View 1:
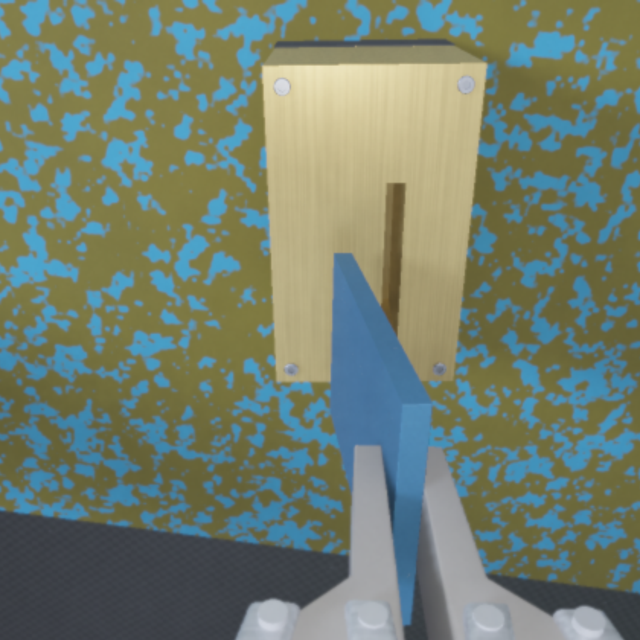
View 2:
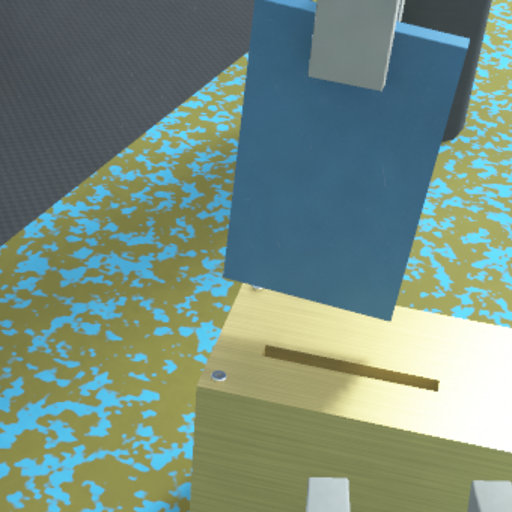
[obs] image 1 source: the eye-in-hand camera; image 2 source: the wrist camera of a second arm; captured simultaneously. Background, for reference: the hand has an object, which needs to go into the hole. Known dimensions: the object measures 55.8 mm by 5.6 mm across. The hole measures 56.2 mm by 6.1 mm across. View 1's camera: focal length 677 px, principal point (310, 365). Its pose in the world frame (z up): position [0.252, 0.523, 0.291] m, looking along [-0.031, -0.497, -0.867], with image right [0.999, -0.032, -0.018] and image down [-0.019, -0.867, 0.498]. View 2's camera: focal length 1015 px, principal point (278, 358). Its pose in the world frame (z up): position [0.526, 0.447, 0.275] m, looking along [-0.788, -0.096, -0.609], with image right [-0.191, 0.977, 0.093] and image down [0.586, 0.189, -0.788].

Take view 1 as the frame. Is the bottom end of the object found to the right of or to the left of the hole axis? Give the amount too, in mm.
20 mm left
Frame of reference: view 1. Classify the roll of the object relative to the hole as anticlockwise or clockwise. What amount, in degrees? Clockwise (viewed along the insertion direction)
1.4° clockwise
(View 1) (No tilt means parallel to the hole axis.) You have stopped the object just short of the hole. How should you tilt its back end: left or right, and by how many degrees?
Left, 7.4°
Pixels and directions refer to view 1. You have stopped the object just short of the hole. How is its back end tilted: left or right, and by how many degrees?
Right, 7.4°
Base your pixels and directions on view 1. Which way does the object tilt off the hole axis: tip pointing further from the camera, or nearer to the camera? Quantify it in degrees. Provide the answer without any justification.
2.5° further
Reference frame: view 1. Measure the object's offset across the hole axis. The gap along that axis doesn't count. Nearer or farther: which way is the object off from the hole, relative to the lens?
Farther
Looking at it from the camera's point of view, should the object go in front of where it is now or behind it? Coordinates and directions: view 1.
front
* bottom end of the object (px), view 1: (340, 335)
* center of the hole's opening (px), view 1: (392, 268)
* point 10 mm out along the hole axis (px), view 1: (394, 280)
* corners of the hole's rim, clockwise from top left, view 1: (386, 182), (406, 182), (397, 343), (379, 343)
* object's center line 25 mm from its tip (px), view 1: (352, 369)
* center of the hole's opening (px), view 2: (350, 368)
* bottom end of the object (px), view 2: (308, 294)
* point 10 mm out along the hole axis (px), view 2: (354, 342)
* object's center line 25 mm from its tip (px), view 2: (320, 233)
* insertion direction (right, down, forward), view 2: [-0.09, 0.79, 0.61]
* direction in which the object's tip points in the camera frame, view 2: [-0.13, 0.70, 0.70]
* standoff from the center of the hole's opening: 13 mm
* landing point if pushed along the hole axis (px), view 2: (303, 326)
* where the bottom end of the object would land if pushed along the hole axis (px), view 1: (339, 318)
